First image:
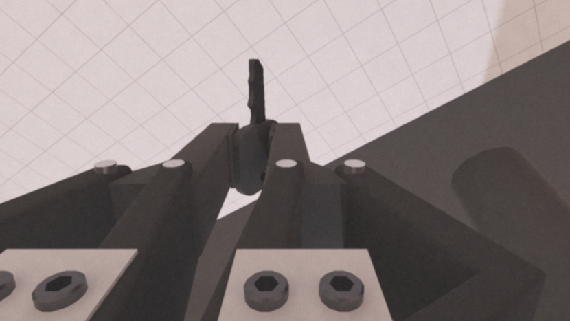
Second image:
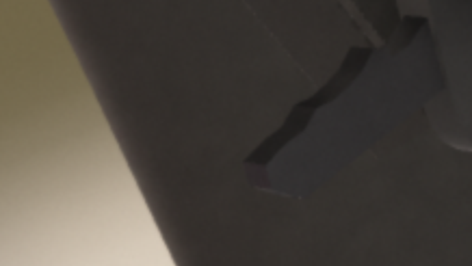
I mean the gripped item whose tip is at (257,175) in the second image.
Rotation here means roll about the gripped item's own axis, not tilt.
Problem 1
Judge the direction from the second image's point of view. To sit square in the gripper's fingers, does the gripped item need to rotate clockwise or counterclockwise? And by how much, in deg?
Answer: Counterclockwise, 32°
